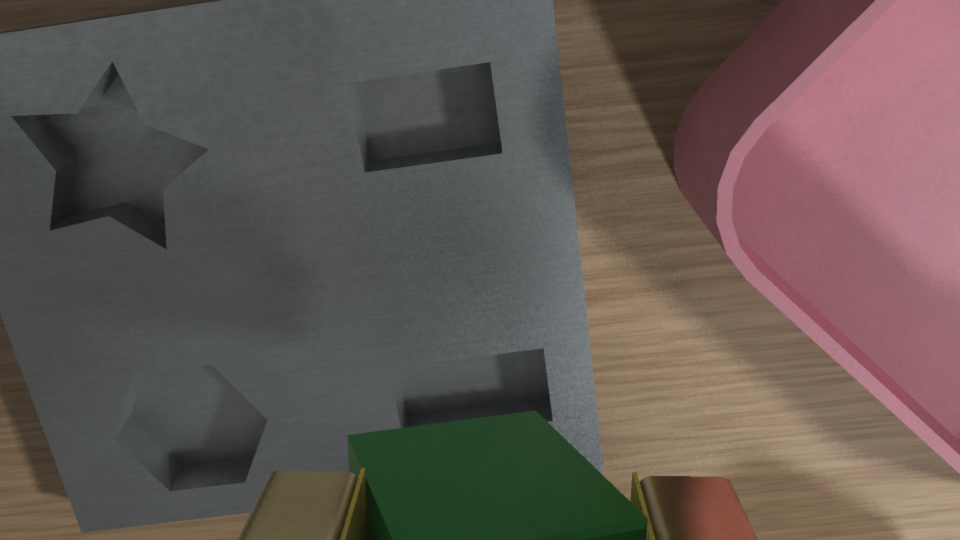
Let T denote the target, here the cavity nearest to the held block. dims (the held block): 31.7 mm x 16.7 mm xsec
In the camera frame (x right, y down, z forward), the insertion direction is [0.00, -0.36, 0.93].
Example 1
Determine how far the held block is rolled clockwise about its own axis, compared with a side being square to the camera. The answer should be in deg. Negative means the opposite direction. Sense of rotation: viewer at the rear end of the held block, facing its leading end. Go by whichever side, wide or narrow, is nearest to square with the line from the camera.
29

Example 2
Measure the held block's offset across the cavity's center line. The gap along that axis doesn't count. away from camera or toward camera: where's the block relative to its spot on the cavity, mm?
toward camera, 8 mm

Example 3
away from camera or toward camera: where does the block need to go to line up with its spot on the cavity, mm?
away from camera, 8 mm

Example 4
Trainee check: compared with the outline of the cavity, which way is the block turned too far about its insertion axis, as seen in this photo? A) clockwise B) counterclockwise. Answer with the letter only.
A

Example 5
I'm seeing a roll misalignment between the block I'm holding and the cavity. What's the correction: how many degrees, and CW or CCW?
9° CCW

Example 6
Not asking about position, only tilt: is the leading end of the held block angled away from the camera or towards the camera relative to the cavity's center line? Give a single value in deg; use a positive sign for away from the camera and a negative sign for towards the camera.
10

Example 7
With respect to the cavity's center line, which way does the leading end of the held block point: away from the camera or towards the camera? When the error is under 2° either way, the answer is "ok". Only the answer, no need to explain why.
Away

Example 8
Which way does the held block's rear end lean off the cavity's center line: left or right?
Right

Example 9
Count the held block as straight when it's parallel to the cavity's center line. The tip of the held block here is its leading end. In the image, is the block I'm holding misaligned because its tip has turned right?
No
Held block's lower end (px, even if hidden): [444, 467]
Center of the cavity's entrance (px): [471, 394]
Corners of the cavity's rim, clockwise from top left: [388, 367], [543, 348], [552, 421], [403, 439]
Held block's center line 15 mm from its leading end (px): [470, 508]
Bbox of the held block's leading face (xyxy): [351, 414, 529, 523]
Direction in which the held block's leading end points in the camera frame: [-0.30, -0.20, 0.93]
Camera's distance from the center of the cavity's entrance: 18.8 cm

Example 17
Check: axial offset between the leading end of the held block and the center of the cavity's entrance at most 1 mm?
No
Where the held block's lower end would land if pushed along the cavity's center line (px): [452, 357]
